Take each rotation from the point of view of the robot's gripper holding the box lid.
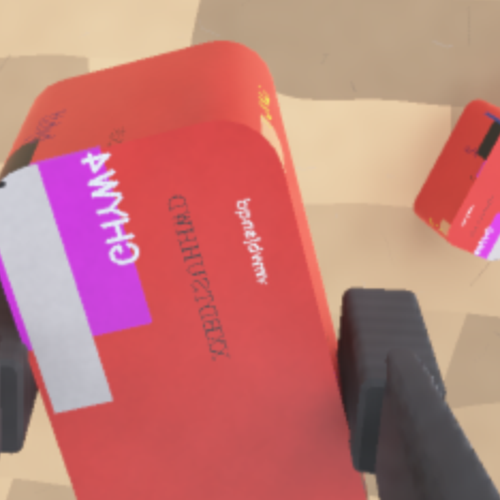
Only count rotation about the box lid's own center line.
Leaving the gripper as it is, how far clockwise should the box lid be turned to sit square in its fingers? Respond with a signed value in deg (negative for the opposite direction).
+17.3
